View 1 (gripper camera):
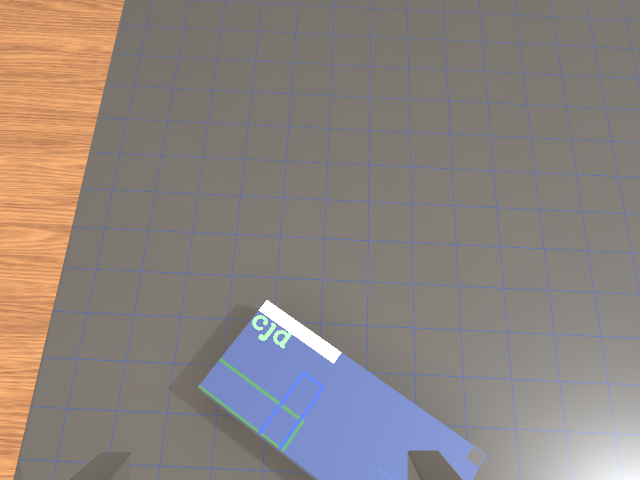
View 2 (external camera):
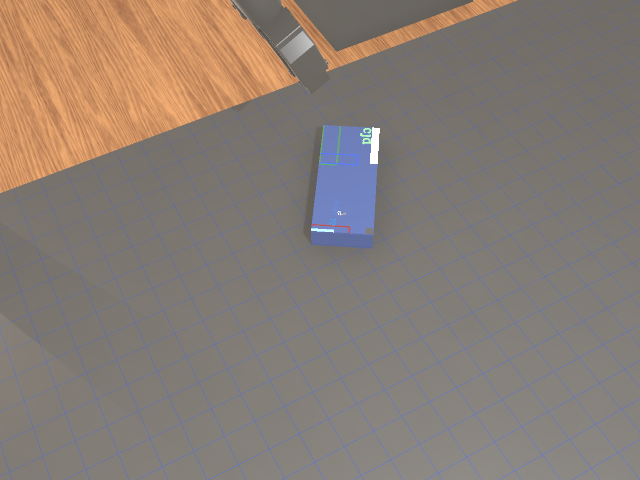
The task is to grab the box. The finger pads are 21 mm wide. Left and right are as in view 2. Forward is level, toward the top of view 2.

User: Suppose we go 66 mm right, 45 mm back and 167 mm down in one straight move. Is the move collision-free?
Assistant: No.
